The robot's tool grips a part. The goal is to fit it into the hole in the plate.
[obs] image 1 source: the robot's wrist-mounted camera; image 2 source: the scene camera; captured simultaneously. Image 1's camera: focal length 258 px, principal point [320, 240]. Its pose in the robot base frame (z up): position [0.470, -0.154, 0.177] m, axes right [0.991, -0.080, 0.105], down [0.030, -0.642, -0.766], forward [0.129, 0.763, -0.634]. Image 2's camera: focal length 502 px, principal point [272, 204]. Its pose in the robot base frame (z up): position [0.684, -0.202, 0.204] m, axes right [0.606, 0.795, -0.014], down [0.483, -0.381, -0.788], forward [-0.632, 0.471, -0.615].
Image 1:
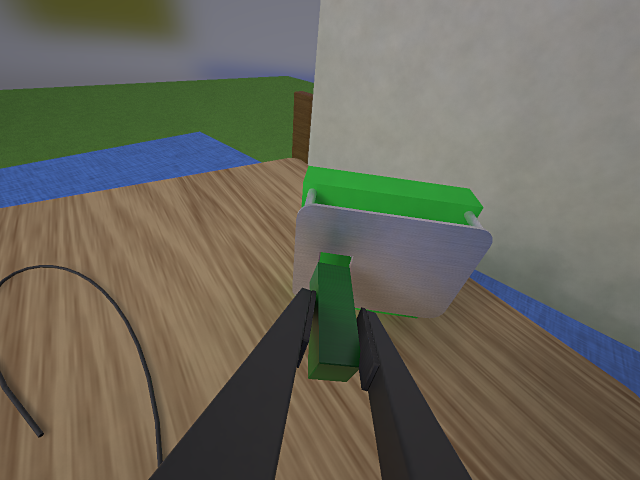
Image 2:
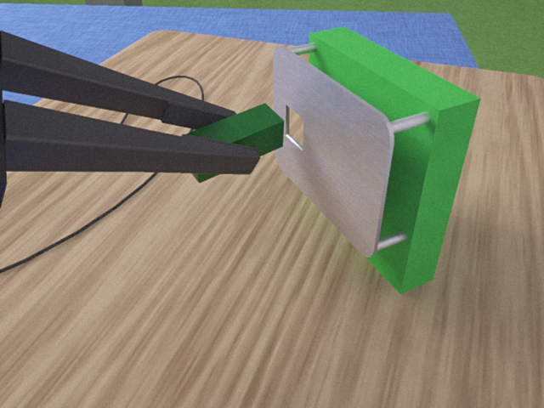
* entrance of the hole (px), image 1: [334, 266]
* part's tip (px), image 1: [329, 274]
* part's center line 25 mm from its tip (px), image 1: [331, 315]
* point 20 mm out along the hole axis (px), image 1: [332, 292]
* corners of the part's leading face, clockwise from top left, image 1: [318, 262], [348, 267], [338, 285], [310, 281]
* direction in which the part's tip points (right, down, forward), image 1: [-0.02, -0.69, 0.72]
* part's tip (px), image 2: [274, 124]
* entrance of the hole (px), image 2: [294, 127]
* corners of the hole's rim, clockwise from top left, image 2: [286, 105], [302, 120], [302, 149], [286, 134]
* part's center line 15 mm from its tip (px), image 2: [251, 134]
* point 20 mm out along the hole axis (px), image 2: [261, 136]
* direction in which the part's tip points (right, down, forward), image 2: [0.83, -0.41, 0.39]
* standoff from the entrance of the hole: 10.5 mm
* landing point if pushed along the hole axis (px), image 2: [291, 120]
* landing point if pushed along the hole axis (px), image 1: [330, 261]
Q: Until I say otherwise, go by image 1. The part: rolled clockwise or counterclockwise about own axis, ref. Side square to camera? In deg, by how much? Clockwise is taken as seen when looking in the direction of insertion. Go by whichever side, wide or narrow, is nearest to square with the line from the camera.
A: 19° clockwise
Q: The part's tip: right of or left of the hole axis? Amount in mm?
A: 2.5 mm left
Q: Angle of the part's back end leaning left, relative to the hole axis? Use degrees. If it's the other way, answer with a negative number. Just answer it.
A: -7
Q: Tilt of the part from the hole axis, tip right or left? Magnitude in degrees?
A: 7° left
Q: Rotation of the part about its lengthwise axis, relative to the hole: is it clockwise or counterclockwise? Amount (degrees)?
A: 10° clockwise
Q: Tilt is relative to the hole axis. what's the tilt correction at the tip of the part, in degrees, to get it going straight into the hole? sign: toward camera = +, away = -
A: -4°
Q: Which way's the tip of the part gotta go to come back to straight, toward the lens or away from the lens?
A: Away
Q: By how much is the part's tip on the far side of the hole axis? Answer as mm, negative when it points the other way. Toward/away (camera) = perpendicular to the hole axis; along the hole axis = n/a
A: -3.5
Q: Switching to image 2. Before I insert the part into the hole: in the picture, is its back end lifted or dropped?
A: Dropped
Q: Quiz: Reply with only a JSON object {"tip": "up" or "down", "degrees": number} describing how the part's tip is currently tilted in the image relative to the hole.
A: {"tip": "up", "degrees": 7}
